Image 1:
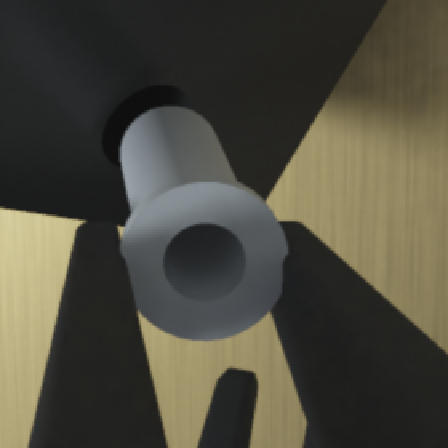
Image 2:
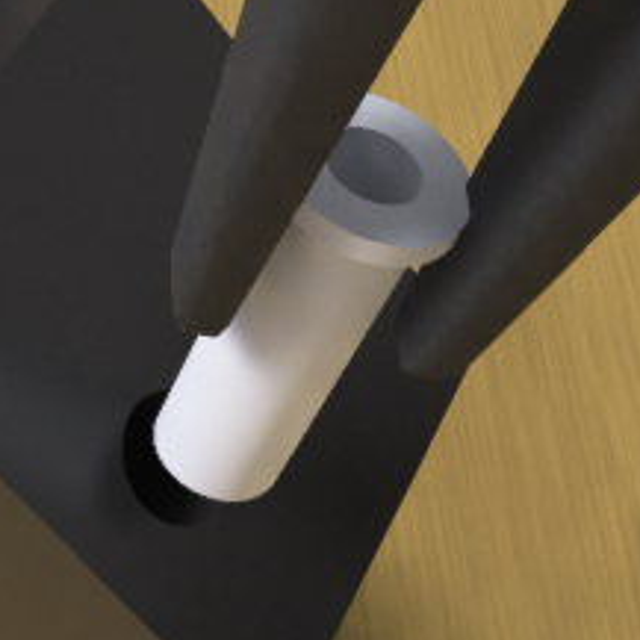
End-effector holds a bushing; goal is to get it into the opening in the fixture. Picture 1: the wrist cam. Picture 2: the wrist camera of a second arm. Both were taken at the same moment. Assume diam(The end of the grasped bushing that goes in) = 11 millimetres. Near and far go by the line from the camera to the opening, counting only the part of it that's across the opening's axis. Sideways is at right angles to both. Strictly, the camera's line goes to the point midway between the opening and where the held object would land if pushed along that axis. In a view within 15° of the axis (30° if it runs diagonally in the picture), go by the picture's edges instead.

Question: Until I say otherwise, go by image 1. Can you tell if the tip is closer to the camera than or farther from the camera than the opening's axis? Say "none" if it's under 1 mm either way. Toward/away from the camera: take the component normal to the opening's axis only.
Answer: none
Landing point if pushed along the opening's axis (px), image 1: (147, 126)
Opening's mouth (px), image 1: (147, 127)
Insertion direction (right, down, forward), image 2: [-0.65, 0.14, 0.75]
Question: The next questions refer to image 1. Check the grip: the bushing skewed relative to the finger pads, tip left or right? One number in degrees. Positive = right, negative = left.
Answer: 0.0
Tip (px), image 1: (170, 153)
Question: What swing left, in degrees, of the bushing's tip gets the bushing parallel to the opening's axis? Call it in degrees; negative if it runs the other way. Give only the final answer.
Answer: 6.6
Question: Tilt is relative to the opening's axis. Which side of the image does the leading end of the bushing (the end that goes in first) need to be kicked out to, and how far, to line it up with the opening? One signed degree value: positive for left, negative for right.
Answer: 6.6°
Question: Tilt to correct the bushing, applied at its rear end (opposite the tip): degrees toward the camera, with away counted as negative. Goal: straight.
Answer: -31.2°
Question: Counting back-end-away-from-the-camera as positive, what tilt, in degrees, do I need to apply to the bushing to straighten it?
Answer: 31.2 degrees
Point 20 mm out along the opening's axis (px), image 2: (347, 416)
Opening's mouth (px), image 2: (175, 457)
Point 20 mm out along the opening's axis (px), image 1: (237, 236)
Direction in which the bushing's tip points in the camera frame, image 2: [-0.31, 0.57, 0.76]
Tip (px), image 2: (217, 445)
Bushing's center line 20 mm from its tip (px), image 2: (306, 286)
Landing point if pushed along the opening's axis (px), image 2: (175, 456)
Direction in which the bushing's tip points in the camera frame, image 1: [0.02, -0.18, 0.98]
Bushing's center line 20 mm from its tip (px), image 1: (189, 214)
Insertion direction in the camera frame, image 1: [-0.39, -0.49, 0.78]
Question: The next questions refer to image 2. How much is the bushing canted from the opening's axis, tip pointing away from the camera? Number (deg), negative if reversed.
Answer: 12.2
